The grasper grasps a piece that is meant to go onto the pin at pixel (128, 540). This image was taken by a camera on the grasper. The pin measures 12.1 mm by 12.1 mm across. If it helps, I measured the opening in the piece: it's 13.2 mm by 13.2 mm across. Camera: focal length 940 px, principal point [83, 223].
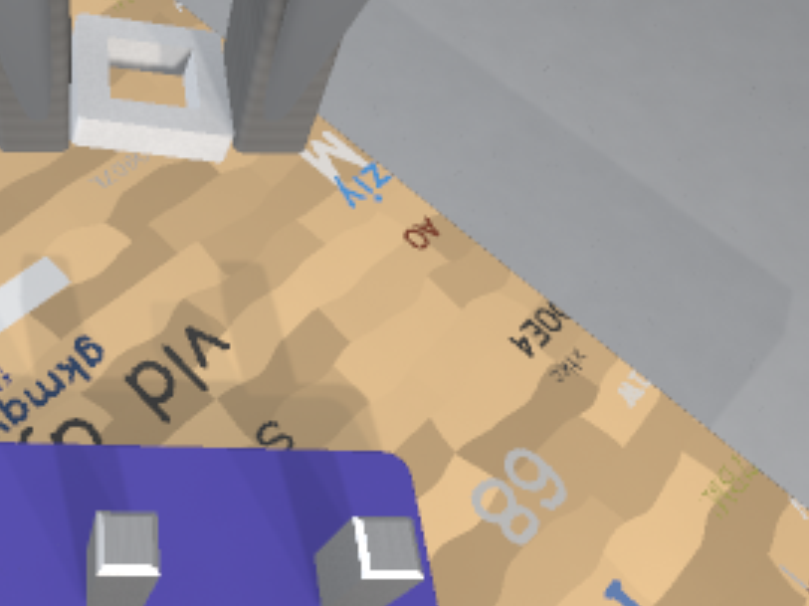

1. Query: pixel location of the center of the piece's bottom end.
[144, 100]

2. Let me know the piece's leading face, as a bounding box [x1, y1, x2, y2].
[69, 41, 224, 164]

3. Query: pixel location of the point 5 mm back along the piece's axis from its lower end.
[151, 75]

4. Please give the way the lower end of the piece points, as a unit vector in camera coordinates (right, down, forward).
[-0.18, 0.62, 0.76]

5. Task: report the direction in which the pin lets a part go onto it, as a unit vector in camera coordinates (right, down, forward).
[-0.07, 0.56, 0.82]

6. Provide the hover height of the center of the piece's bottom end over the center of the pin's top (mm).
78.3 mm

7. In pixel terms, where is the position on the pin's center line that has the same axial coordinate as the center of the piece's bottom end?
[194, 361]

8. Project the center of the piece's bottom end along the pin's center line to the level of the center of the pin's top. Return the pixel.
[101, 340]

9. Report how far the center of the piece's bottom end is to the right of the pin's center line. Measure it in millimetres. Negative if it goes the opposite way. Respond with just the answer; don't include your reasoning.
-15.1

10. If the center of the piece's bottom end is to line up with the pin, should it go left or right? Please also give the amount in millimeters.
right, 15.1 mm

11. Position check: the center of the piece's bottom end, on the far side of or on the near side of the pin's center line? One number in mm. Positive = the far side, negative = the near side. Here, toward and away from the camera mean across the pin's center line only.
40.7

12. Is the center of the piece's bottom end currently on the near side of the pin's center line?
no

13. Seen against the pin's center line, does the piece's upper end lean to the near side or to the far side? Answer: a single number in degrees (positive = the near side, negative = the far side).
-6

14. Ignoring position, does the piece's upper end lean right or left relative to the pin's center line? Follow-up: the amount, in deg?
right, 5 degrees

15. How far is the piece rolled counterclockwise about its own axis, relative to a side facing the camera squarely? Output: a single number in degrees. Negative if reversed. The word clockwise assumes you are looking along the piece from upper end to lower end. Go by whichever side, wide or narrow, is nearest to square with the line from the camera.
15
